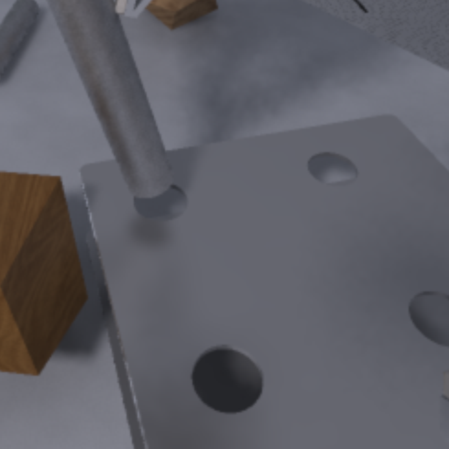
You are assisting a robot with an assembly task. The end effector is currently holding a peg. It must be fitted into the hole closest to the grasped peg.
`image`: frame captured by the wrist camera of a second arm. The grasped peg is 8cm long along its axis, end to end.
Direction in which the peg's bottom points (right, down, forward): [0.22, 0.71, 0.67]
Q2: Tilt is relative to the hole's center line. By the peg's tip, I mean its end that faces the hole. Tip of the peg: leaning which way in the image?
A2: Right
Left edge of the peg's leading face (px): [127, 184]
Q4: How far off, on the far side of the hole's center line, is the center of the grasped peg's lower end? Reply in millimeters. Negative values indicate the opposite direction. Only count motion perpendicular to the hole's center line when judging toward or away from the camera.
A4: -2.7
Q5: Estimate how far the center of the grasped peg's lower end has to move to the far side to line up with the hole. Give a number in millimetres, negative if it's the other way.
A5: 2.7
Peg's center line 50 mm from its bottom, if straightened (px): [151, 46]
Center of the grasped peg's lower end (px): [150, 180]
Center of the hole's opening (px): [160, 201]
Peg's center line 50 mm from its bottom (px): [101, 54]
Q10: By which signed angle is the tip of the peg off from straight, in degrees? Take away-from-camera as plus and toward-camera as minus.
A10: +2.1°
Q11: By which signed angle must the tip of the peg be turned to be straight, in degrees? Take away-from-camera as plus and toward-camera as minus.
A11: -2.1°
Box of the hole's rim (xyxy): [133, 182, 187, 221]
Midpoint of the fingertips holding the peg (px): [72, 0]
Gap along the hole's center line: 12.4 mm
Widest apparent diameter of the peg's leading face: 47 px
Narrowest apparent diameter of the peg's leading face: 32 px
